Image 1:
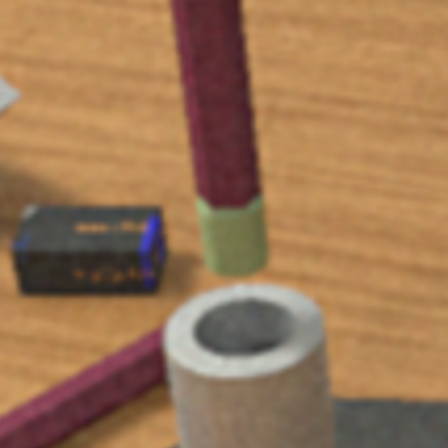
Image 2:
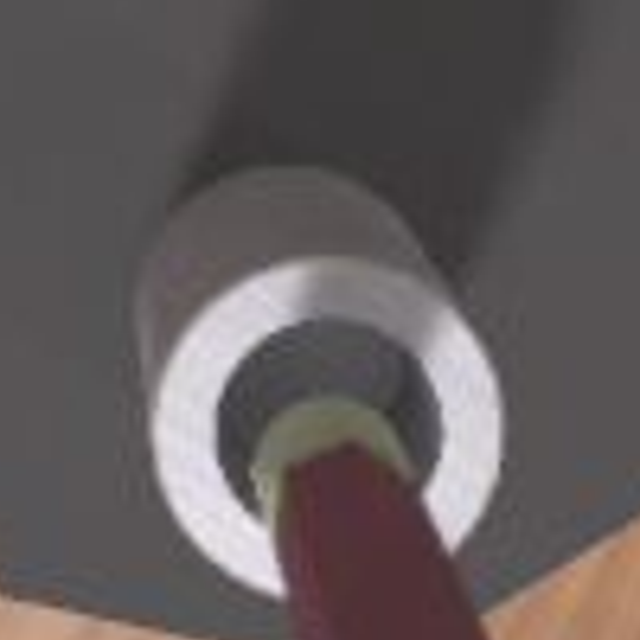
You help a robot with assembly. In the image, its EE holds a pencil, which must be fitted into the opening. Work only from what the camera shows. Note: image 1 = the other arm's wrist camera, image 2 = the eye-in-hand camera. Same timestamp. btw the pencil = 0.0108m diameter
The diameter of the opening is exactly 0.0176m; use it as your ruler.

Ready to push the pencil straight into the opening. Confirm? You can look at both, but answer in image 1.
Yes. It's lined up and straight, so slide it straight in.
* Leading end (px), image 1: (238, 264)
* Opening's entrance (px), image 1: (244, 327)
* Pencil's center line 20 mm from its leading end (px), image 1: (225, 157)
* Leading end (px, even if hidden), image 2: (327, 466)
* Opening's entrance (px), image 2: (328, 431)
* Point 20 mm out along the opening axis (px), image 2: (351, 497)
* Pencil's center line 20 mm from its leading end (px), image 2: (353, 540)
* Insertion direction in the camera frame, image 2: [0.00, -0.08, 1.00]
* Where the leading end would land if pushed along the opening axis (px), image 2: (314, 429)
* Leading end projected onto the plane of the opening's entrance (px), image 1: (245, 323)
